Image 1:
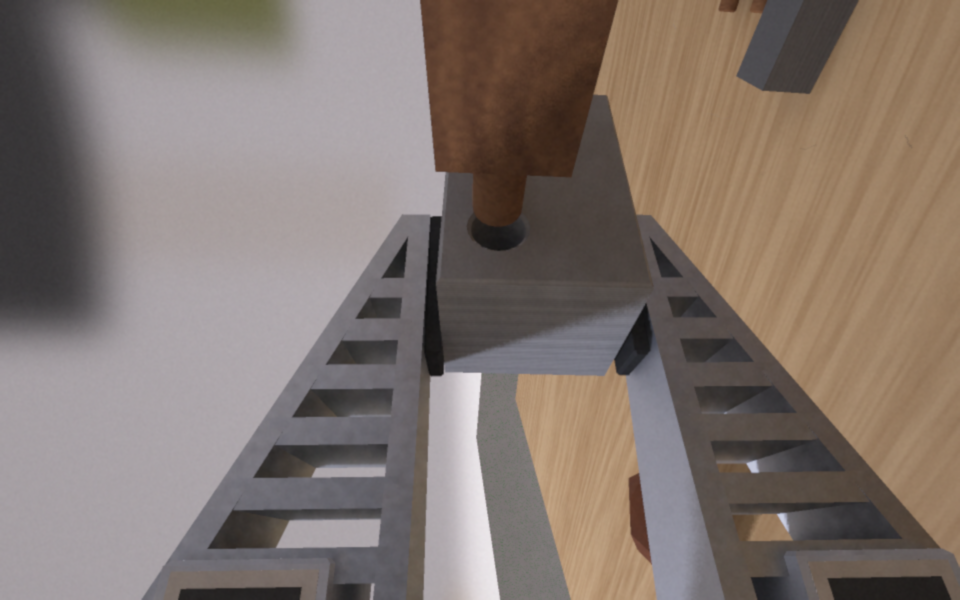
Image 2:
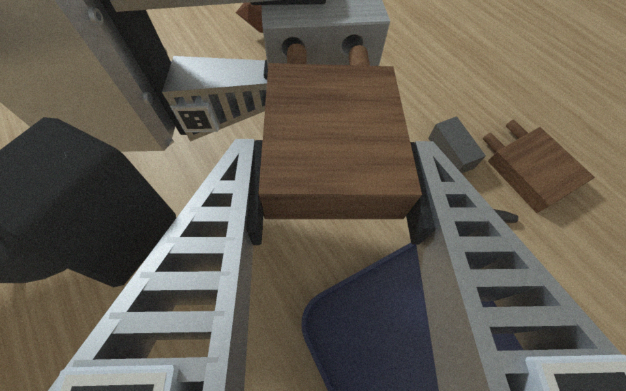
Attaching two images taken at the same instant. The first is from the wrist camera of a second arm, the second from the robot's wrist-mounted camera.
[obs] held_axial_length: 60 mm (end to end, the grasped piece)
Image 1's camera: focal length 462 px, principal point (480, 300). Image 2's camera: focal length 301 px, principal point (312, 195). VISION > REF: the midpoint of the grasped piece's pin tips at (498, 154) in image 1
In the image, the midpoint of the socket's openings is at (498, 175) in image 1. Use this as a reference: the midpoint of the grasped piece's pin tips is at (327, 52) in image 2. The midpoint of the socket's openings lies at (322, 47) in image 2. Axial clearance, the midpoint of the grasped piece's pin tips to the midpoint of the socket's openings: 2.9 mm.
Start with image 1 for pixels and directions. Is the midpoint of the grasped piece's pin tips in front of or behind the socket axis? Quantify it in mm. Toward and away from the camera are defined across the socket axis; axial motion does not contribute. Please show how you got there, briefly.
Image 1: tip at (498, 154), socket at (498, 175)
Image 2: tip at (327, 52), socket at (322, 47)
Let g be the gap along the axis, d the offset away from image 1's camera, and s the offset to the right in image 1
s ≈ -0.1 mm
In image 1 it looks 3.0 mm out along the axis: 0.76 g + 0.65 d = 3.0
In image 2 it looks 1.2 mm across the axis (right is positive): 0.96 d - 0.27 s = 1.2
Solving: g = 2.9 mm, d = 1.2 mm
Final answer: 1.2 mm behind
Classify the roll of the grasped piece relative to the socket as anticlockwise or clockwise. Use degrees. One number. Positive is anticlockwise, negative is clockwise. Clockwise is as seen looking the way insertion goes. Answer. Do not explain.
-1
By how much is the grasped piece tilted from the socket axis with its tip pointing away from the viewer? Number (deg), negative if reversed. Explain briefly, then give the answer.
If it were straight, the grasped piece would be seen about 52° from end-on
It's seen about 47° from end-on
Its rear end leans 52 - 47 = 5° toward the viewer, so its tip points away from the viewer
Final answer: +5
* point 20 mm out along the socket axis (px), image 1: (507, 38)
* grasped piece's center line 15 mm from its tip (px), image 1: (505, 57)
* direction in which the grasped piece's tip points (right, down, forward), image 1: [-0.02, 0.49, 0.87]
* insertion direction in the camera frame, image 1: [-0.02, 0.56, 0.83]
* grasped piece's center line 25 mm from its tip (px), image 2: (331, 105)
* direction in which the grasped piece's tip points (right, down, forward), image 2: [-0.02, -0.88, 0.48]
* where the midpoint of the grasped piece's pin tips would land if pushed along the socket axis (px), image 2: (326, 46)
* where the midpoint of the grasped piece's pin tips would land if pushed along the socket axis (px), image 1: (497, 169)
